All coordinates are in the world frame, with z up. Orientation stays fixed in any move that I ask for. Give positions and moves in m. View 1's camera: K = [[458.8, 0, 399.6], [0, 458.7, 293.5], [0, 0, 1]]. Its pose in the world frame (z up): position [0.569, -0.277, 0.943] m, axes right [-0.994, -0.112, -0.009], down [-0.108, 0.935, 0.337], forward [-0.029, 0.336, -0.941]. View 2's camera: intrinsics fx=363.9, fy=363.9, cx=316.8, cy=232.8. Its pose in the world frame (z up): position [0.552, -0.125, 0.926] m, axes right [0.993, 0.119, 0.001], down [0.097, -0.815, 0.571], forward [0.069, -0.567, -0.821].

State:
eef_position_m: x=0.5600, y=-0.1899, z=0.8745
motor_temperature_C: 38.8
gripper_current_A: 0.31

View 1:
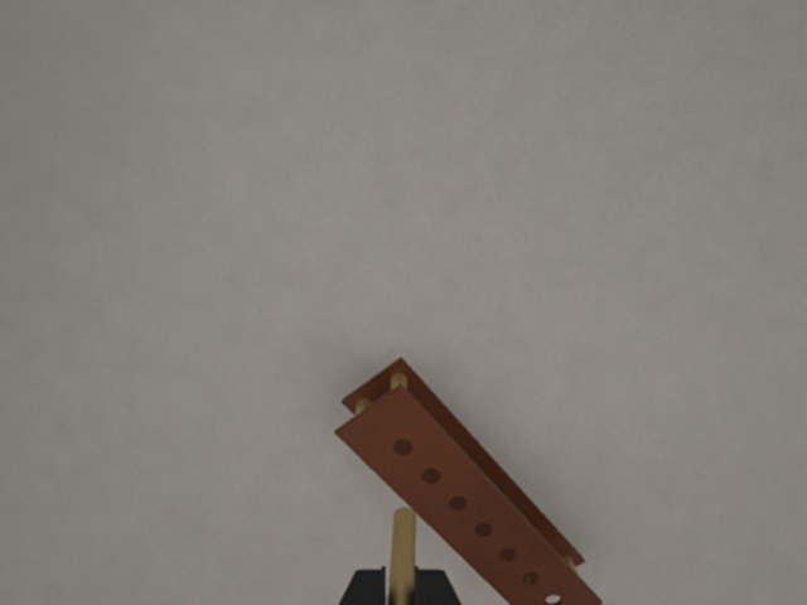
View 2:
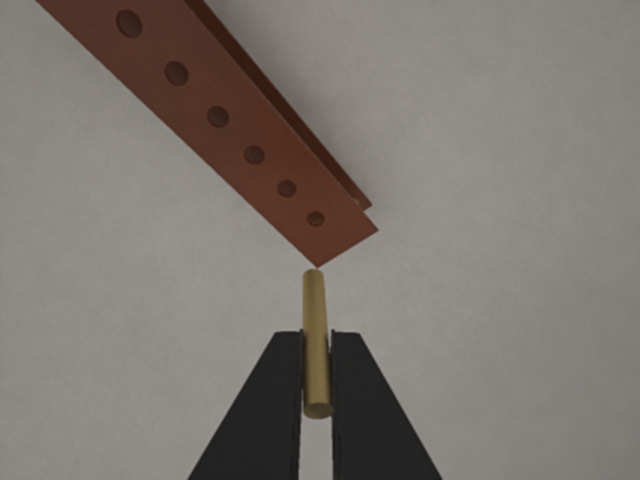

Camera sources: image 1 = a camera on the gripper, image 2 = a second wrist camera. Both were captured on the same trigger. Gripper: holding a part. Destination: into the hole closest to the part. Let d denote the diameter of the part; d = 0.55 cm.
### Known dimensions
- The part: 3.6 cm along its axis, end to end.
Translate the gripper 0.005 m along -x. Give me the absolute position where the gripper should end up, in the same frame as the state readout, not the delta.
x=0.5550, y=-0.1899, z=0.8745

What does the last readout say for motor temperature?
38.8 C
